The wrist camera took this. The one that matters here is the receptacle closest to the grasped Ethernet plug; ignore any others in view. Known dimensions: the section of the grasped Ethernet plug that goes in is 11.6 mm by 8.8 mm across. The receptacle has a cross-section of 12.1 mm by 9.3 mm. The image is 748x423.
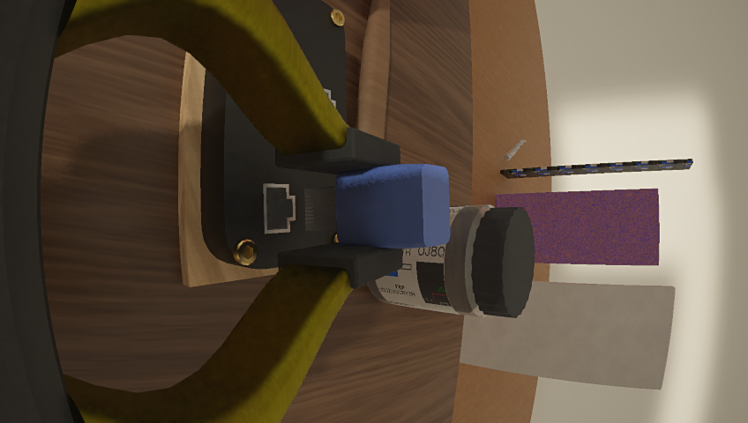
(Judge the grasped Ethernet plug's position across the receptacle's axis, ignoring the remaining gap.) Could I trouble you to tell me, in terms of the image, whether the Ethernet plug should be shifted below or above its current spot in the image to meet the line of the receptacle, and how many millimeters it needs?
Above, 0.7 mm

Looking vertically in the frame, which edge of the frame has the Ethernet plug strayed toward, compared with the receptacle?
The bottom edge

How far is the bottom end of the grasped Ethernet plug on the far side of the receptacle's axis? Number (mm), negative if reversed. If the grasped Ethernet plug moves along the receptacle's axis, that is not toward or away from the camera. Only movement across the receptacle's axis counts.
7.1

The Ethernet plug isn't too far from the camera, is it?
Yes, it is.
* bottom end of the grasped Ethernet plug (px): x=313, y=209
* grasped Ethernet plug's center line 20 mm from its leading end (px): x=366, y=207
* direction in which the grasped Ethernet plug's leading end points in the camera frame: [-0.76, 0.02, 0.64]
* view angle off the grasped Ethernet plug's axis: 40°
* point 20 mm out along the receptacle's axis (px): x=323, y=206
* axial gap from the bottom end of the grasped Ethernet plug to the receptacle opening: 7.9 mm
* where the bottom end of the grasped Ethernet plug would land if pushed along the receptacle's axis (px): x=296, y=210
